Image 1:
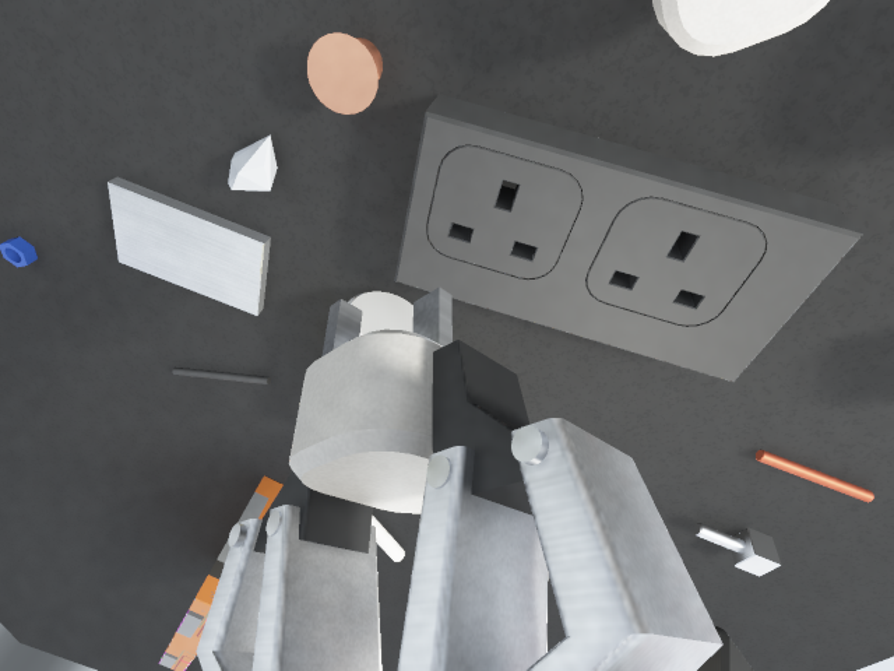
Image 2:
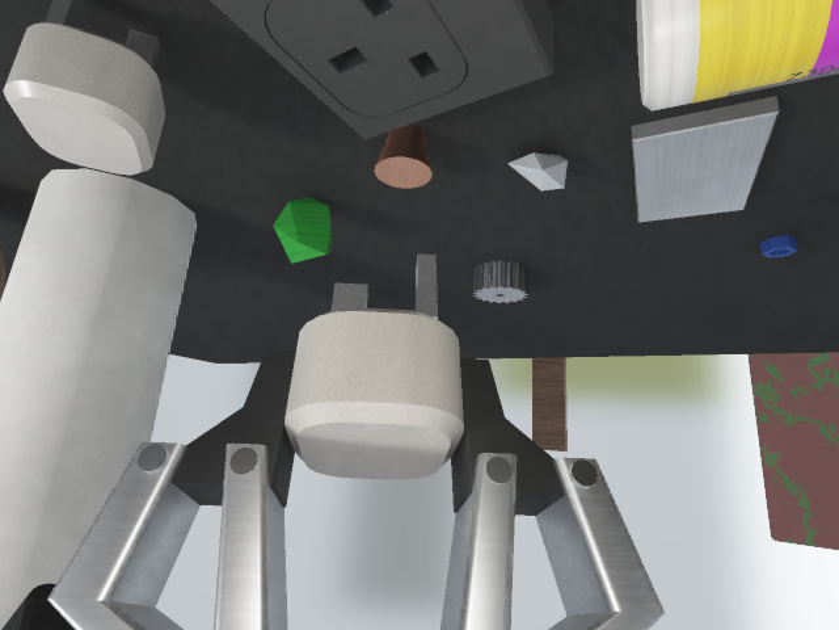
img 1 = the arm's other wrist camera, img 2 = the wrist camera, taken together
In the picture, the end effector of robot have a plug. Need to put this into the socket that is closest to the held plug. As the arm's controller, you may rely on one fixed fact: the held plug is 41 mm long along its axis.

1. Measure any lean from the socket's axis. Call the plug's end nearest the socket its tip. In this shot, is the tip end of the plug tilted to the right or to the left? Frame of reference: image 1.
It's tilted to the left.
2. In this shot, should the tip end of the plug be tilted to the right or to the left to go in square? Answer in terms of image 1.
It should be tilted to the right.
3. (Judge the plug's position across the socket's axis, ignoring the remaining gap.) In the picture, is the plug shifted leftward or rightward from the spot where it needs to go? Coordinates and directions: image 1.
It's shifted leftward.
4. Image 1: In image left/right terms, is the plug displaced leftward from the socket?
Yes
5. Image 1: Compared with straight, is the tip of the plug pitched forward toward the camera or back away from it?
The tip is pitched forward toward the camera.
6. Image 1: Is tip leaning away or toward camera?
toward
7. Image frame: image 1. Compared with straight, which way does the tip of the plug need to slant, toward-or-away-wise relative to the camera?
Away from the camera
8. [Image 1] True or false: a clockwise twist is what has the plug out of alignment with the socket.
True
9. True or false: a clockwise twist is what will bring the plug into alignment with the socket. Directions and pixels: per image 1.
False
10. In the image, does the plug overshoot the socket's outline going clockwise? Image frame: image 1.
Yes.
